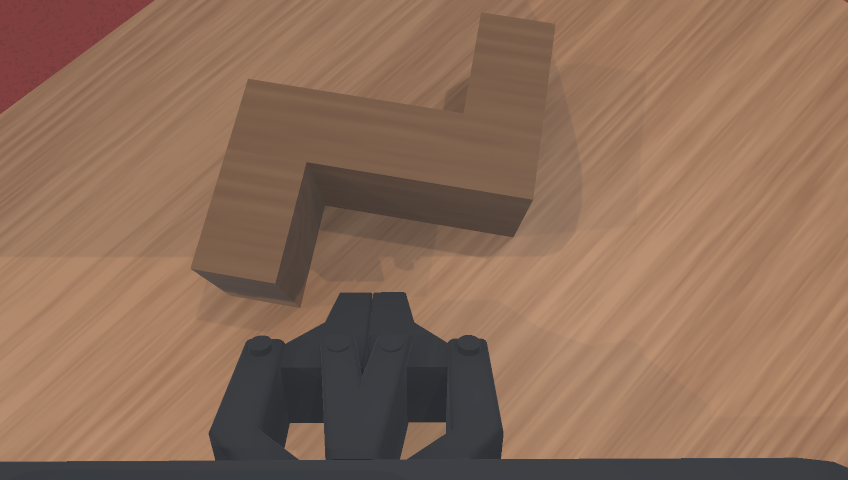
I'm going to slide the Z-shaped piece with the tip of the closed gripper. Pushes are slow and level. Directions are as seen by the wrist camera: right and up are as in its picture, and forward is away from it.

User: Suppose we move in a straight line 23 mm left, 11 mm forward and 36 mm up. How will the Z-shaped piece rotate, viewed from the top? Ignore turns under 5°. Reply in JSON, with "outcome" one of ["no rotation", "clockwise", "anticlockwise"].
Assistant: {"outcome": "clockwise"}
